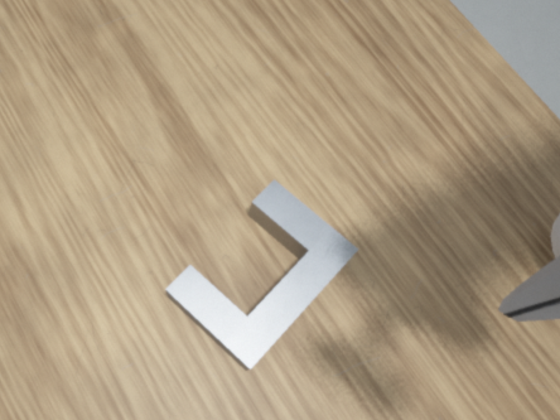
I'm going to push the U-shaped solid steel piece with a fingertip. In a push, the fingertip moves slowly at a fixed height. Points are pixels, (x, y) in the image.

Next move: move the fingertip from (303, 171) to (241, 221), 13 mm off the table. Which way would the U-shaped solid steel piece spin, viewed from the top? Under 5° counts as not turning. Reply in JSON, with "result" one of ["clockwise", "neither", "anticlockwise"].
{"result": "anticlockwise"}
